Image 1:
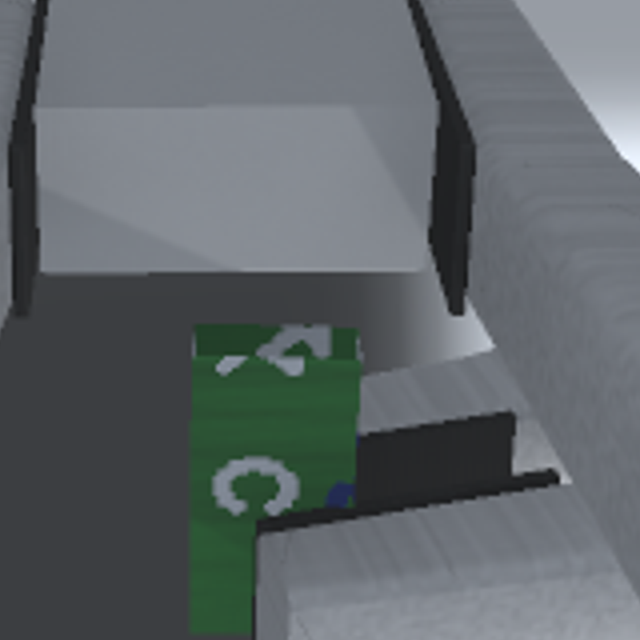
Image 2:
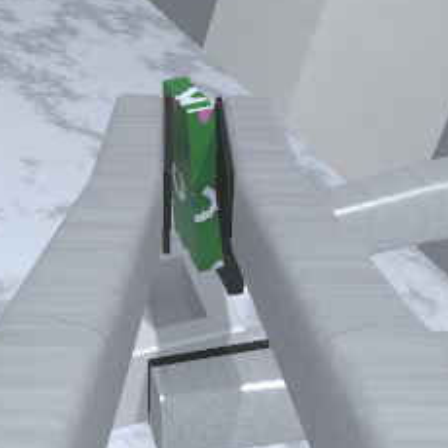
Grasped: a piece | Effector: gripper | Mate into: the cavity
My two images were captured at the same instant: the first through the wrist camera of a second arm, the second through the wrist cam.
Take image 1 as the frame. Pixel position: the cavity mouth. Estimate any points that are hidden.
[237, 201]

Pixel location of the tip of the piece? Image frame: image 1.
[276, 341]

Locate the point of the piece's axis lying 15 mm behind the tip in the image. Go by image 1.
[271, 474]

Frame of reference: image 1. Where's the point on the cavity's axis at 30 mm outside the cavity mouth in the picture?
[231, 466]

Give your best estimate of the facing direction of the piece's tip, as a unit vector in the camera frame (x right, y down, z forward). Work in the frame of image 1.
[0.01, -0.91, -0.41]

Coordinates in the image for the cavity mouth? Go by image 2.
[169, 290]

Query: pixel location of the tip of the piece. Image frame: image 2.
[198, 248]

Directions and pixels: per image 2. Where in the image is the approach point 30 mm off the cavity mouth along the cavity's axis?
[157, 155]

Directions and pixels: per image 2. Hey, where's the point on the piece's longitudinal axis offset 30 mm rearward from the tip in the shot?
[187, 105]

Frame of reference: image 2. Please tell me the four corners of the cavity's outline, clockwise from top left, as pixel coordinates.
[133, 266], [181, 256], [208, 316], [155, 329]

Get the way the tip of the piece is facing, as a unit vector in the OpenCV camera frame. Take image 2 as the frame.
[0.08, 0.94, 0.34]

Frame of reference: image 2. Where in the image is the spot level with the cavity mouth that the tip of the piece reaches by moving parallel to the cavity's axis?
[201, 294]

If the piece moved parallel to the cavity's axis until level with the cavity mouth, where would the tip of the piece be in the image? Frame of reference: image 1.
[280, 239]

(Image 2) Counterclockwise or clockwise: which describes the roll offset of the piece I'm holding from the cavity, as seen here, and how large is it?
Counterclockwise, 3°.

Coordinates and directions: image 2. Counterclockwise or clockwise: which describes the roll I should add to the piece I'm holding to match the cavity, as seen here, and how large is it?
Clockwise, 3°.

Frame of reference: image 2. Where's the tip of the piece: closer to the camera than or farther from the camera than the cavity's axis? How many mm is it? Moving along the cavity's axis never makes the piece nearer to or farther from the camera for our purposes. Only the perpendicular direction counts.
Closer, 2.1 mm

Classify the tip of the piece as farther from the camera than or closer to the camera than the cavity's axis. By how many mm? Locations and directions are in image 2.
Closer, 2.1 mm

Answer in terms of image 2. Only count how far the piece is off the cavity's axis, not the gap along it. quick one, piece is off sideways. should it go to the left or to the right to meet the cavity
to the left

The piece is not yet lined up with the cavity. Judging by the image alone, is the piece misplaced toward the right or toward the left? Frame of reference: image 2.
Toward the right

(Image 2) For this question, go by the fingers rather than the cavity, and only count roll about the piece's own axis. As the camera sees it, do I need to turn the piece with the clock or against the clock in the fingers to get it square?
with

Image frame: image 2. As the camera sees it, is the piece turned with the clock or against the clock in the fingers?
against
